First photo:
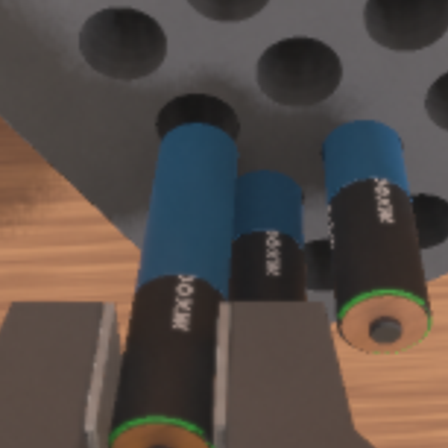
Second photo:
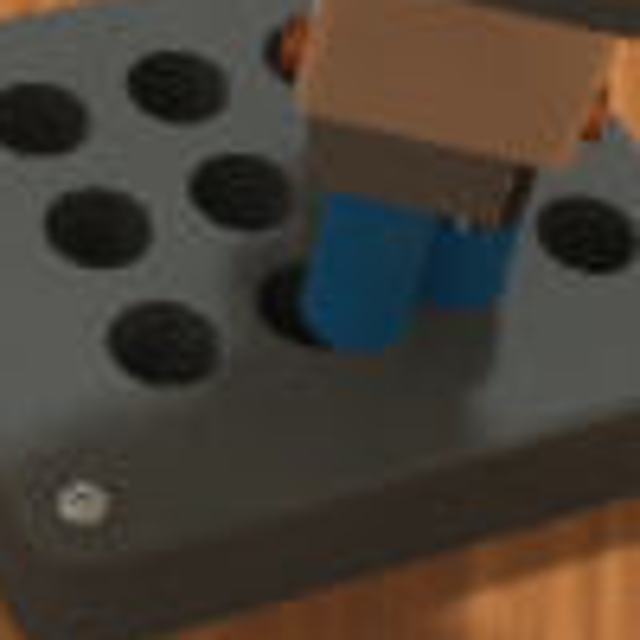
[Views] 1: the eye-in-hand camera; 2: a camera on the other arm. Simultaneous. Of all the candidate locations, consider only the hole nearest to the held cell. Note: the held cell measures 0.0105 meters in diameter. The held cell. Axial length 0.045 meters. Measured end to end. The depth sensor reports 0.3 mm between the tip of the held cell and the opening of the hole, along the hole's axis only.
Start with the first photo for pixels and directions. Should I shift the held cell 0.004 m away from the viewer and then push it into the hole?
No. That move goes the wrong way. Shift the held cell 0.004 m toward the viewer. Then guide it straight in.
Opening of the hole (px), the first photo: [197, 126]
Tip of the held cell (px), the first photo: [199, 152]
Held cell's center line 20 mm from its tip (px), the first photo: [184, 265]
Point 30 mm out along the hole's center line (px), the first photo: [182, 307]
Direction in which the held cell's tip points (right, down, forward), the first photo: [0.02, -0.56, 0.83]
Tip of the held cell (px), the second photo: [354, 311]
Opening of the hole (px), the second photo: [311, 305]
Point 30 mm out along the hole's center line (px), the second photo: [362, 81]
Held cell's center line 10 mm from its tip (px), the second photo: [371, 243]
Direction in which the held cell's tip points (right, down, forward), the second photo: [0.00, 0.56, 0.83]
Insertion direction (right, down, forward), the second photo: [-0.01, 0.59, 0.81]
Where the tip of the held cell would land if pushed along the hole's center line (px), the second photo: [353, 313]
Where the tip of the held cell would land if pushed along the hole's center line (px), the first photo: [199, 150]
